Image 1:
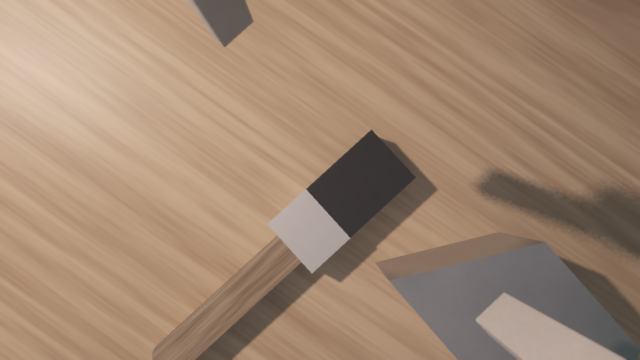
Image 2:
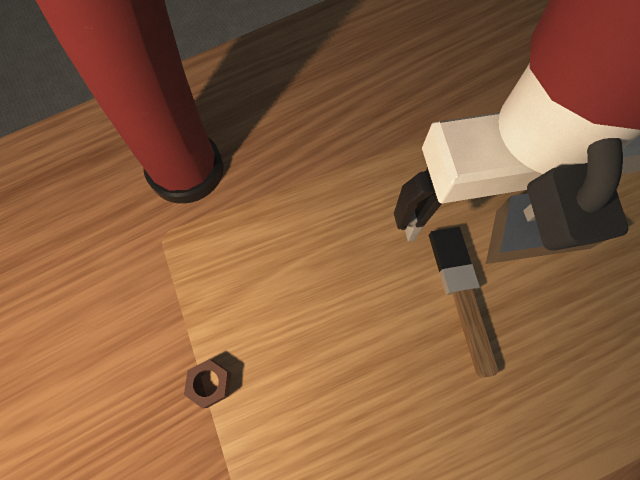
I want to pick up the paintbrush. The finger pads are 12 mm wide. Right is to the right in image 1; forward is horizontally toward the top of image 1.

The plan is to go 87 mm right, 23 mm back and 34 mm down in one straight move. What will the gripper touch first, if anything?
Nothing
